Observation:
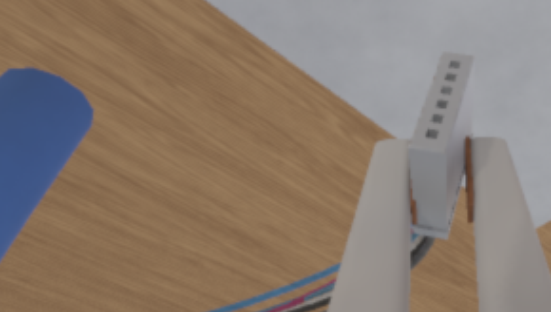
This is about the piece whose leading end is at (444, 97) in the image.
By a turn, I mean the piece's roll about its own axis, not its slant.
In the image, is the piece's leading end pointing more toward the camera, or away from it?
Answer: Toward
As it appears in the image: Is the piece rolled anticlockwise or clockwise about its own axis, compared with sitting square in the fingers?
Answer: Clockwise
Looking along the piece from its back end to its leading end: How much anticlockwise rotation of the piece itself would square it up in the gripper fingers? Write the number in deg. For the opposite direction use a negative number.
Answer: -14
